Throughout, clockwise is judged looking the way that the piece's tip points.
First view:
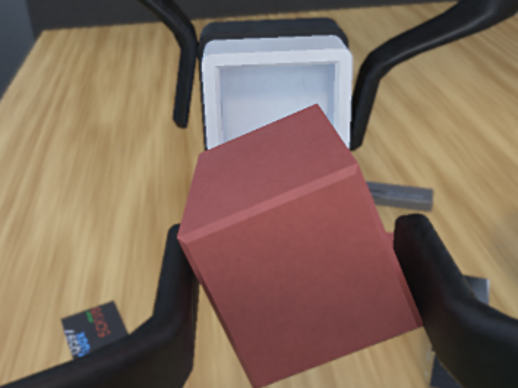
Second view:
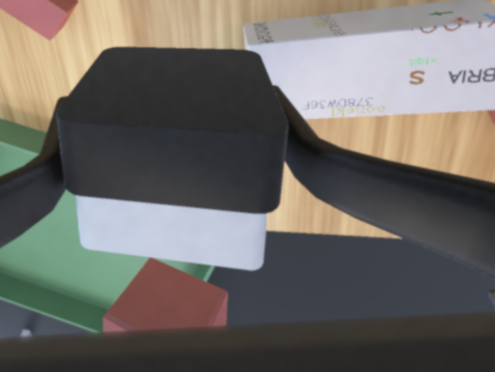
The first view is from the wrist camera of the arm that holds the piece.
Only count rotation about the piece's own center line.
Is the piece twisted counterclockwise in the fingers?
yes
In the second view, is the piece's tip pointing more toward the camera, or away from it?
toward
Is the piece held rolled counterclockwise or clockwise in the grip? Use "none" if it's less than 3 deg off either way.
counterclockwise
